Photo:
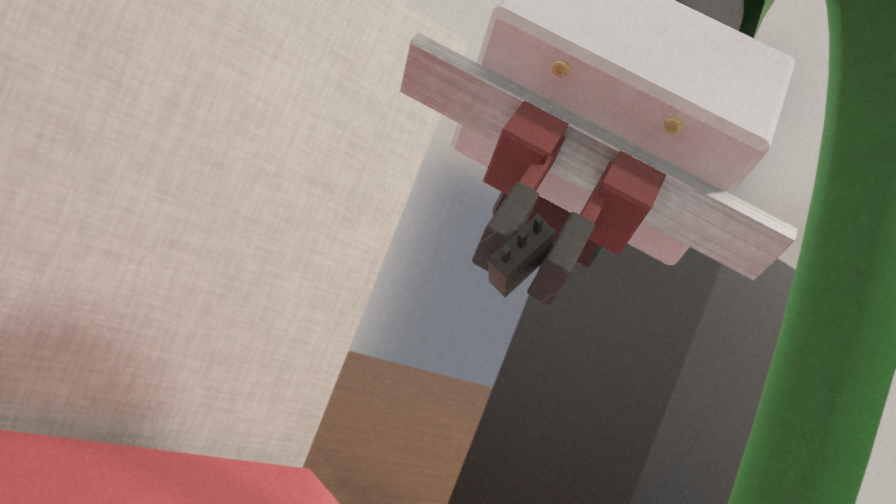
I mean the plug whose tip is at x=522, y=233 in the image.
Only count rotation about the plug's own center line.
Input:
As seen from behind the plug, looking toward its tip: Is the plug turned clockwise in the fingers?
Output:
No

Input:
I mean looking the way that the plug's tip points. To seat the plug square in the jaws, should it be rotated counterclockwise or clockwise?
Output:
Clockwise

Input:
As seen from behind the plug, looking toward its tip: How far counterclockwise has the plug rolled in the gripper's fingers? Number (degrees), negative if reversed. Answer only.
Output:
17.2
